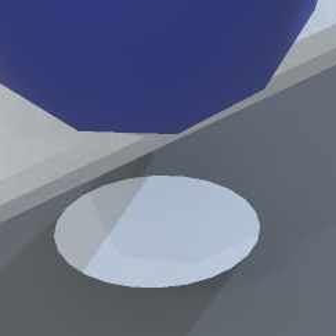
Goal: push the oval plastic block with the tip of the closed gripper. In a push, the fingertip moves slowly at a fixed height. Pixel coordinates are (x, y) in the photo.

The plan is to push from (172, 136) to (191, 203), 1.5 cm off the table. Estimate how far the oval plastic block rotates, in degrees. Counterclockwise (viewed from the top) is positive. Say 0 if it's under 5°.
-20
